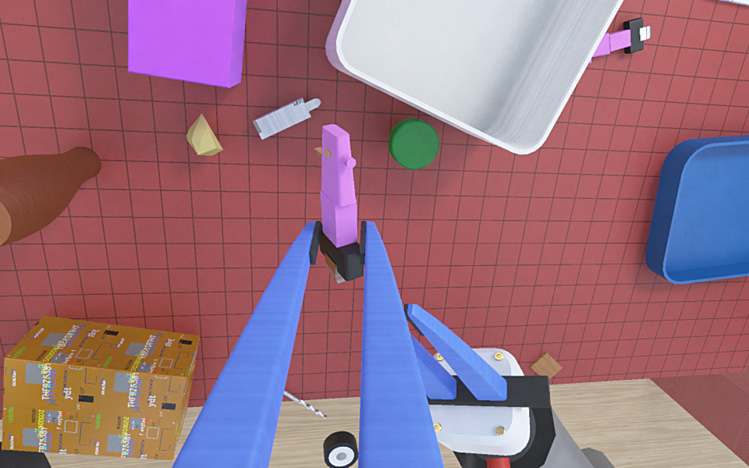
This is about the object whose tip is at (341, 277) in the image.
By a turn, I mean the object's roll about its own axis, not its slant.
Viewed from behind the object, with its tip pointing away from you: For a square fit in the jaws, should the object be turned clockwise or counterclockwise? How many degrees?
30 degrees clockwise
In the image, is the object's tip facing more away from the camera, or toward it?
away
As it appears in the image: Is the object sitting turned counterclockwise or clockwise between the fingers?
counterclockwise
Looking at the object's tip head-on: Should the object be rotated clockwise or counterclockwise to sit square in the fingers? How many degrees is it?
30 degrees counterclockwise
